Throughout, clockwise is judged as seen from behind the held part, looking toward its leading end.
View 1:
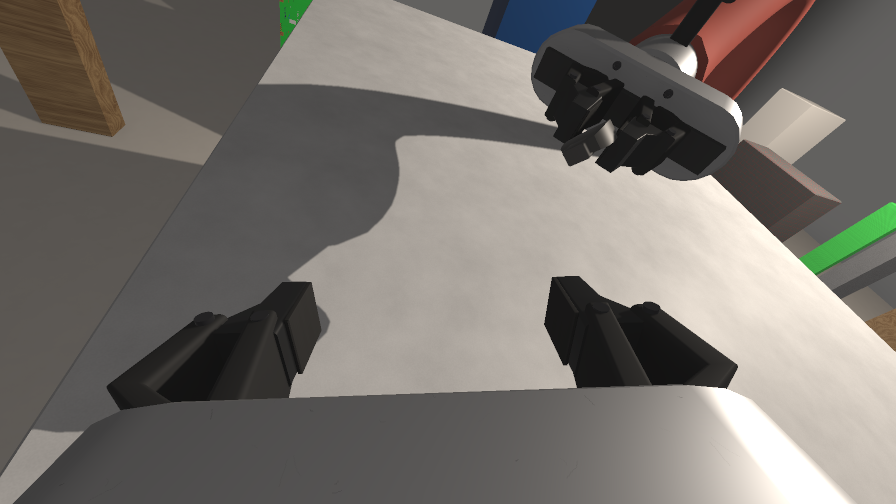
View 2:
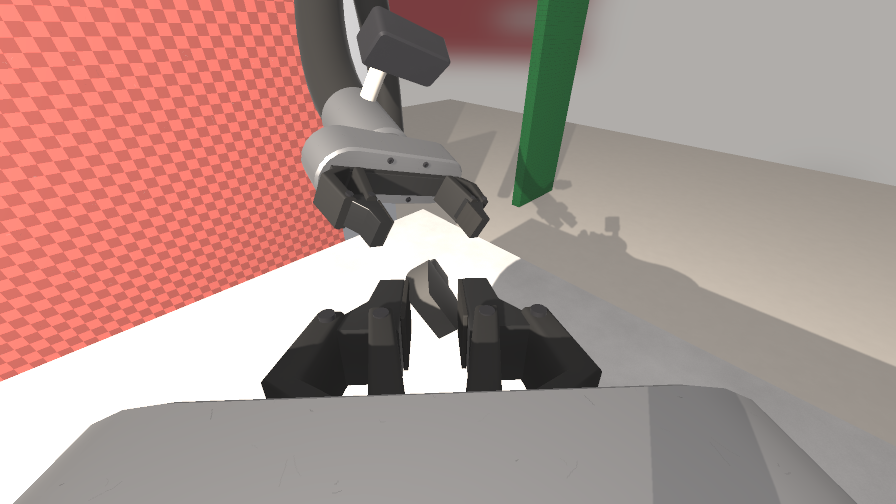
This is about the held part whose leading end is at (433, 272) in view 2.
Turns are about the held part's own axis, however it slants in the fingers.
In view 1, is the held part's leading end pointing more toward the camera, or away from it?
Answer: Toward
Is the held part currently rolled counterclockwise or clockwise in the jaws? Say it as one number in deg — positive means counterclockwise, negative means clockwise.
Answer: 31
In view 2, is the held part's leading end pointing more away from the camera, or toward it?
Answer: Away
